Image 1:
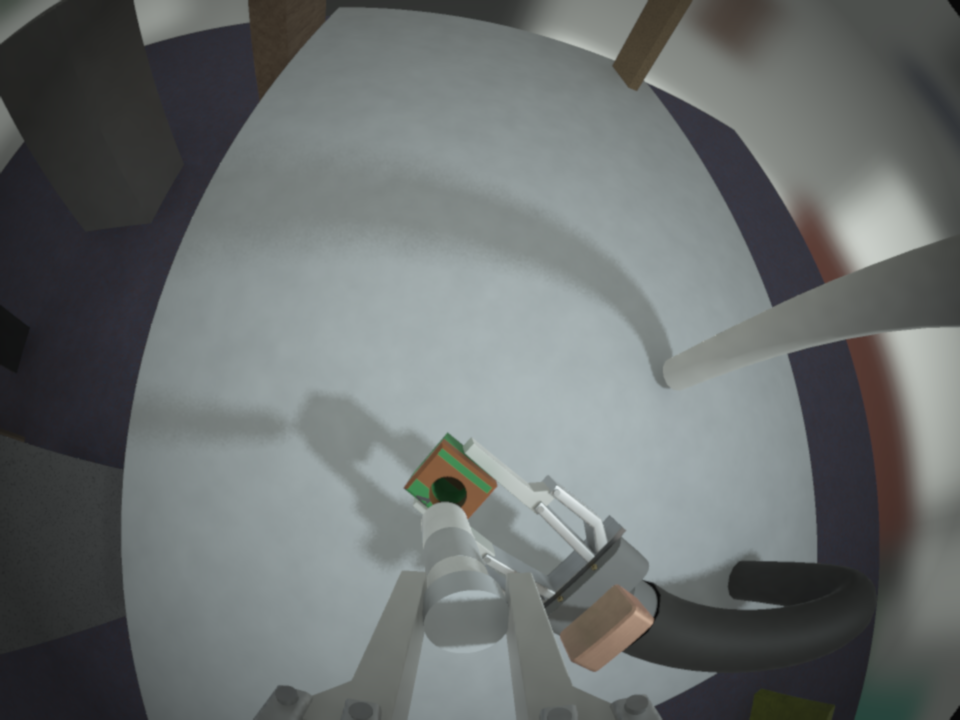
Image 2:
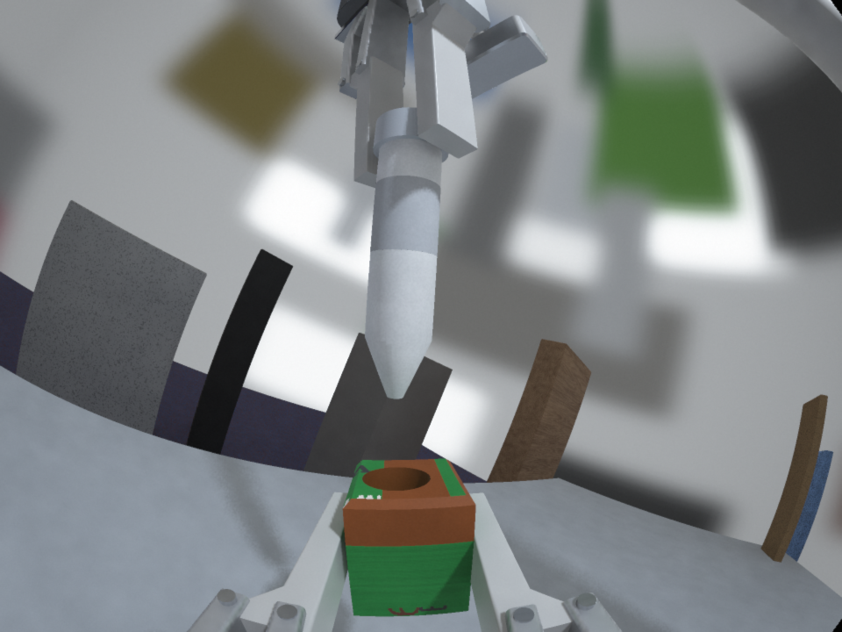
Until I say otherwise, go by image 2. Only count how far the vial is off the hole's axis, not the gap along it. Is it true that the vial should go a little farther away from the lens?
No

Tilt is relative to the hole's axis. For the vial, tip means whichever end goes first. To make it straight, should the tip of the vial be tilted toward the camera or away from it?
The tip should be tilted 10° toward the camera.

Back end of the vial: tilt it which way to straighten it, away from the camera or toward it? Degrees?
Away from the camera, 10°

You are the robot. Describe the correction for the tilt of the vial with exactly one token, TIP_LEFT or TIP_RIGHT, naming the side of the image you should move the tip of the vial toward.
TIP_RIGHT

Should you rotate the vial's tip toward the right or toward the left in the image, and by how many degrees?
Toward the right, 3°

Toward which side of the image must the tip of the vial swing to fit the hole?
Right
